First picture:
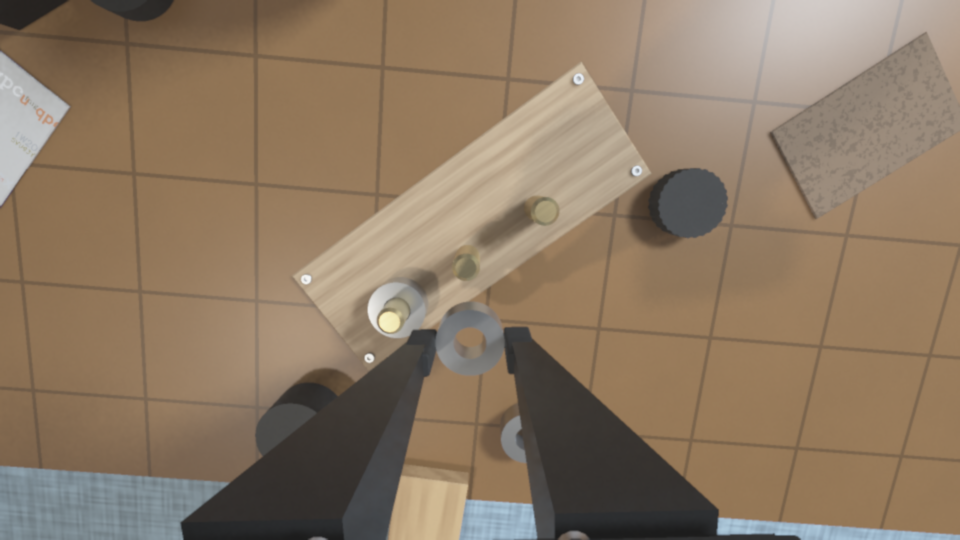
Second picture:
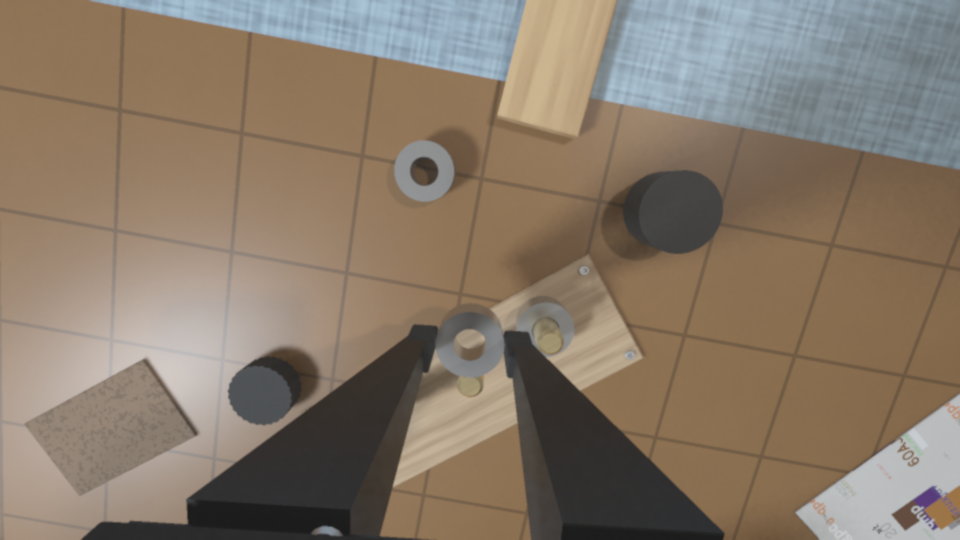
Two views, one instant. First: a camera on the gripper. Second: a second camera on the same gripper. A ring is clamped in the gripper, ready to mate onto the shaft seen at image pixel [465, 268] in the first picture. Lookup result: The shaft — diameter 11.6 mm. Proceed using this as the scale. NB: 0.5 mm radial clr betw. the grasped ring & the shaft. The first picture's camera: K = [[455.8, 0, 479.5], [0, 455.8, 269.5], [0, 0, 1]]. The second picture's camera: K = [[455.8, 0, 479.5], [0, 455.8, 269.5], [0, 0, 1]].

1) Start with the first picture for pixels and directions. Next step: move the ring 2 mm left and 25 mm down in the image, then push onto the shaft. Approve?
No. That move goes the wrong way. Shift the ring 2 mm left and 25 mm up in the image. Then guide it straight on.
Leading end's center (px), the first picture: (470, 332)
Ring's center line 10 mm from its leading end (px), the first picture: (470, 340)
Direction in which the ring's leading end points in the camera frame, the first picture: [0.00, -0.18, 0.98]
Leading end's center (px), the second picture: (470, 334)
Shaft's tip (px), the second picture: (470, 386)
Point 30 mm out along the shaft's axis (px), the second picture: (467, 422)
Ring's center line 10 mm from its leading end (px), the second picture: (470, 342)
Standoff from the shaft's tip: 6 mm
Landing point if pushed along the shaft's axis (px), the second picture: (471, 329)
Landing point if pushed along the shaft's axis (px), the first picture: (470, 327)

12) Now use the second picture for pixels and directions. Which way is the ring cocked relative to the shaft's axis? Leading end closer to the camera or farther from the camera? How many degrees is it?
0 degrees

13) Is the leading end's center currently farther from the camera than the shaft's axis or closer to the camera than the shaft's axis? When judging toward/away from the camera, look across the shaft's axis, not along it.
Closer

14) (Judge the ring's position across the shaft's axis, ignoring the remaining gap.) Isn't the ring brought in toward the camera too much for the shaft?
Yes
